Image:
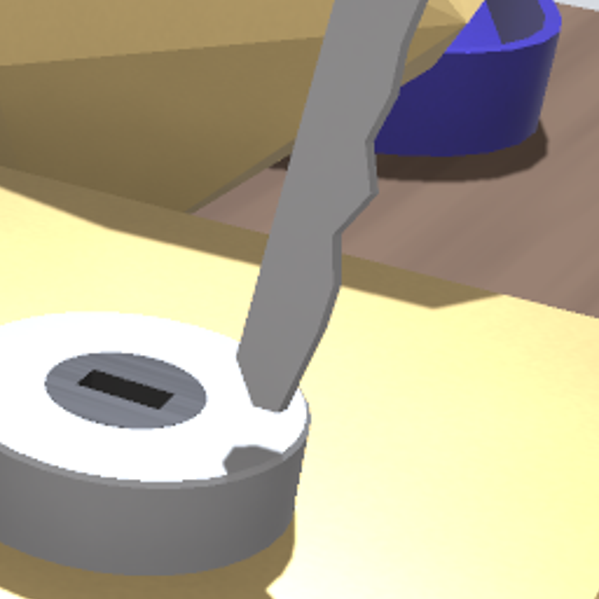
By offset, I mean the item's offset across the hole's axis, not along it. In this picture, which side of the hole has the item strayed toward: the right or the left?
It has strayed toward the right.

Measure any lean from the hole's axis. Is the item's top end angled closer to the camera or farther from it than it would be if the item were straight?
It's angled farther from the camera.

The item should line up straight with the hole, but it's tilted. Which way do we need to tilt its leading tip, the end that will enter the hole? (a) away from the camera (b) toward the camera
a

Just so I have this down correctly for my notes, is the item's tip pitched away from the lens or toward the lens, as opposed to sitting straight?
Toward

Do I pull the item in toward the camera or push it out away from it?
Push it out away from the camera, 5.0 mm.

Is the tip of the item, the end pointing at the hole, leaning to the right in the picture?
No

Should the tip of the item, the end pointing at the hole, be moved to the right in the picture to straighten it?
Yes

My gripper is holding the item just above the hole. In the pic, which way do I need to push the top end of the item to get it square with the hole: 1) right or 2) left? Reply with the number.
2
